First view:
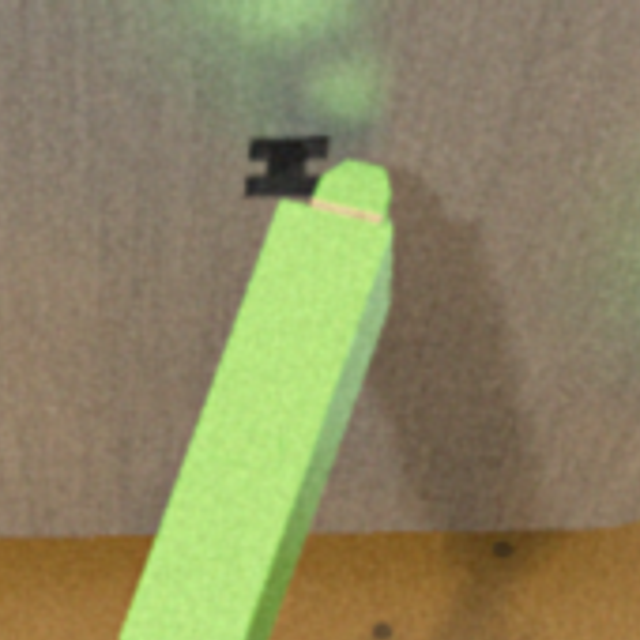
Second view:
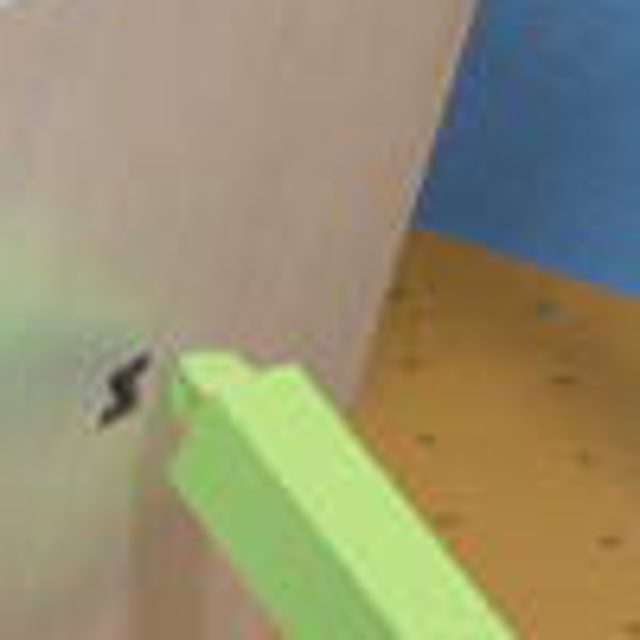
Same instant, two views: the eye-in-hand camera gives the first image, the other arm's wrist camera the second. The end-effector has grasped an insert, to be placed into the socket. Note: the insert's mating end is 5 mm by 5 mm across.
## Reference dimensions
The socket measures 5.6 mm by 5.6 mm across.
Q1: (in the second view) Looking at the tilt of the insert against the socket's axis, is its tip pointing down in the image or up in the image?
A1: up
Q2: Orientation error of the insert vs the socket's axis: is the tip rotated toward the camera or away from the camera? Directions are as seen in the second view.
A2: away
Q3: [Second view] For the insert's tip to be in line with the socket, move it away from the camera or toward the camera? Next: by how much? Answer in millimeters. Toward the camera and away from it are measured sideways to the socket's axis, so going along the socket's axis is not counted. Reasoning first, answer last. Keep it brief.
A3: The second view: tip at (187, 365), socket at (124, 391)
The first view: tip at (366, 175), socket at (286, 168)
Let g be the gap along the axis, d the offset away from the second view's camera, and s the offset downward in the second view
s ≈ -4.0 mm
In the second view it looks 3.4 mm out along the axis: 0.92 g + 0.38 d = 3.4
In the first view it looks 5.7 mm across the axis (right is positive): 0.75 d - 0.66 s = 5.7
Solving: g = 2.0 mm, d = 4.1 mm
=> 4.1 mm toward
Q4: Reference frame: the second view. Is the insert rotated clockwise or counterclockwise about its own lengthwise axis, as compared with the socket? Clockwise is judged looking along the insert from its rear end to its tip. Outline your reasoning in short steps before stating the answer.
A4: Across its tip, its midline runs from (173, 369) to (201, 361)
Matched to the socket, that would run from (174, 367) to (200, 363)
So it's rolled about 7° counterclockwise
=> counterclockwise
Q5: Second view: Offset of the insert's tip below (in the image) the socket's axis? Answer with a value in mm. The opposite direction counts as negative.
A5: -4.0
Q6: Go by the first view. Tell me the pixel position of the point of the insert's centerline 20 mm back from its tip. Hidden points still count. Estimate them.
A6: (275, 426)
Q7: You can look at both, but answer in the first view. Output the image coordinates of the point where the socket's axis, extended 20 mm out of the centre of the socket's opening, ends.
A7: (300, 390)
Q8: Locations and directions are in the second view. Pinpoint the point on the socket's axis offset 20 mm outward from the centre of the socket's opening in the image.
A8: (344, 494)
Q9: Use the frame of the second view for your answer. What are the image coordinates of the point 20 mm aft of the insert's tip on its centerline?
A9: (323, 542)
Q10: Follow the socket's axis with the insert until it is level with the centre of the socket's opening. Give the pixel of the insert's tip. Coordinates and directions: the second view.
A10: (165, 355)
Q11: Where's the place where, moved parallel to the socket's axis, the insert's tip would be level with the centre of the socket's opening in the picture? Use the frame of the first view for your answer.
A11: (364, 153)
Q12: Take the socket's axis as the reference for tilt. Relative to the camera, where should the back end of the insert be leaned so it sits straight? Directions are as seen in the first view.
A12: Toward the camera
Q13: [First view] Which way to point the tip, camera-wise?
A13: Away from the camera.
